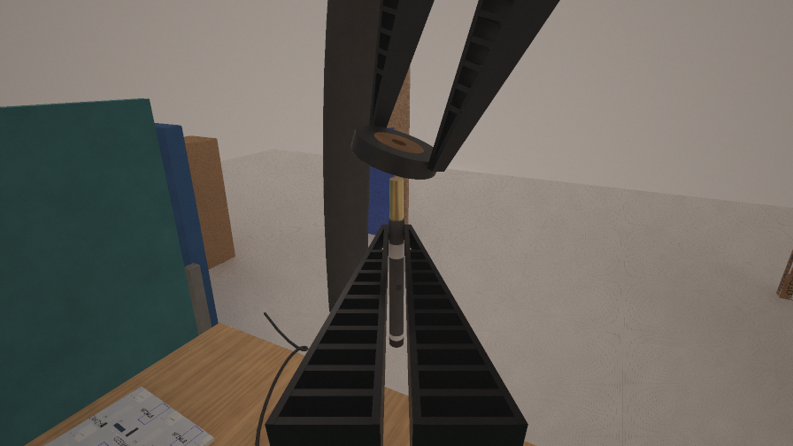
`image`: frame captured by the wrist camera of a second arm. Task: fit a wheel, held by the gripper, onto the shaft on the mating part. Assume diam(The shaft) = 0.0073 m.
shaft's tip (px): (396, 178)
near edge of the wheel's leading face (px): (391, 175)
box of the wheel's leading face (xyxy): [350, 142, 435, 180]
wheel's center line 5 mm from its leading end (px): (396, 151)
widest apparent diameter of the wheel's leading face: 89 px
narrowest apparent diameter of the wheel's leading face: 27 px
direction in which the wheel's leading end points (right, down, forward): [-0.30, 0.85, 0.43]
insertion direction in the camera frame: [0.00, 0.93, 0.36]
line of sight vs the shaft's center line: 75 degrees
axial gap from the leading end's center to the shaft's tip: 9.6 mm
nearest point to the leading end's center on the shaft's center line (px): (396, 160)
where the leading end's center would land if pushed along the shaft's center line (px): (393, 178)
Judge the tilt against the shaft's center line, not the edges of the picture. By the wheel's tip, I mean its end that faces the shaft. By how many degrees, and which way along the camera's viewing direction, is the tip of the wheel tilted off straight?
6° away from the camera
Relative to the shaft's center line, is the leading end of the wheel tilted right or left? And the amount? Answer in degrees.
left, 18 degrees
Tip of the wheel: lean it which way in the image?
Right
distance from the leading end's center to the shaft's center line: 1.7 mm
